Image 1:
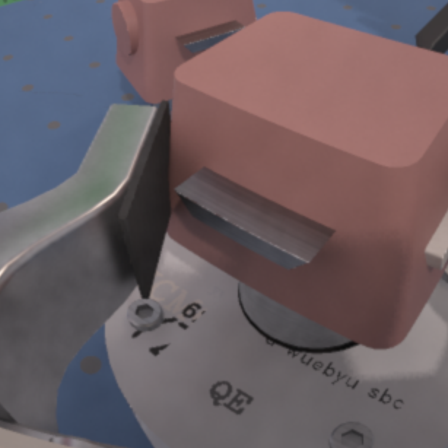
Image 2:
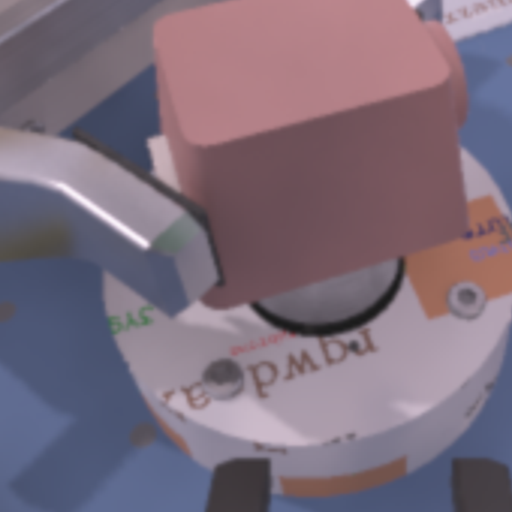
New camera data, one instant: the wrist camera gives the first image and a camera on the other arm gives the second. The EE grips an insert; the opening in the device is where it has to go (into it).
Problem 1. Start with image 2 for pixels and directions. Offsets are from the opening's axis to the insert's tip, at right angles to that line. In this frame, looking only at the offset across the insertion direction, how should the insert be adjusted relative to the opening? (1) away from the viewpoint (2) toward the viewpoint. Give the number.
2
